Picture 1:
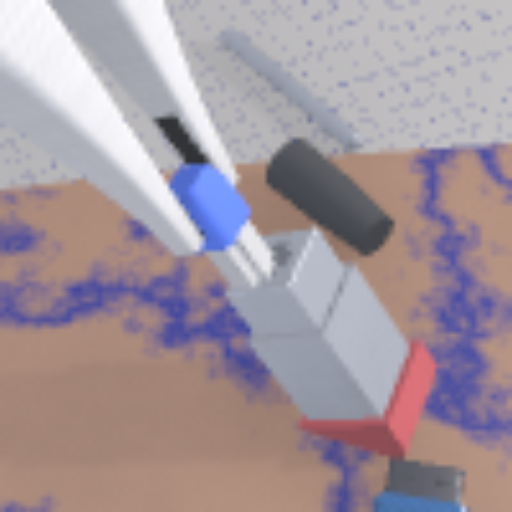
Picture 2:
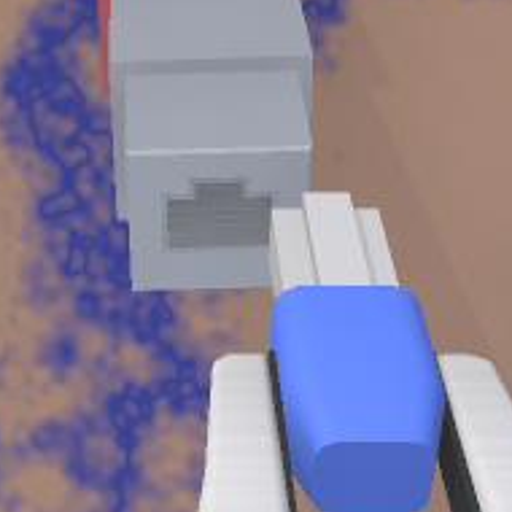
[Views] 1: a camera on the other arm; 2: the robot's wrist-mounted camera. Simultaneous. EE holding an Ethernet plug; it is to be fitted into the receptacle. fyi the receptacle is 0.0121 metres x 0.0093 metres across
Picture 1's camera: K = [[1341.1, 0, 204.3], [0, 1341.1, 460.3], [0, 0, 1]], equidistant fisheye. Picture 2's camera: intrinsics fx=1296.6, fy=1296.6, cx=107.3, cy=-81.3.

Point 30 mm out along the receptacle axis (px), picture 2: (239, 427)
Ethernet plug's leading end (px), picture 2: (322, 231)
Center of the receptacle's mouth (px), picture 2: (219, 222)
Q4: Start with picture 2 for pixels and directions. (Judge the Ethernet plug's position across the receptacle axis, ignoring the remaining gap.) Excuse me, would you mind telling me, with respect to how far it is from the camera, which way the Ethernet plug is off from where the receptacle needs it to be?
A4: Too near the camera
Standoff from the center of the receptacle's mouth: 6 mm
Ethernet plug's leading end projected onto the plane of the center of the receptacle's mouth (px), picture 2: (314, 194)
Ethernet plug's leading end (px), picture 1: (254, 273)
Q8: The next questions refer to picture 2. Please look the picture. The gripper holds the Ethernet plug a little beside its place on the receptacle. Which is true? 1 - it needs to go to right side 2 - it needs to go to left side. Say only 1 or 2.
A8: 2
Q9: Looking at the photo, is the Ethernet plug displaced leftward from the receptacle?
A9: No
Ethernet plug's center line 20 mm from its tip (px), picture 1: (212, 216)
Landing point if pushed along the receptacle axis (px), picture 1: (267, 290)
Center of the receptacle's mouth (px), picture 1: (270, 260)
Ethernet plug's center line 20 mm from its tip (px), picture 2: (350, 368)
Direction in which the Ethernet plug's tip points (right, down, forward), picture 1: [0.52, 0.60, 0.61]
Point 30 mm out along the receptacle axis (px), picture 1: (210, 177)
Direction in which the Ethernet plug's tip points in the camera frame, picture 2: [0.01, -0.44, 0.90]
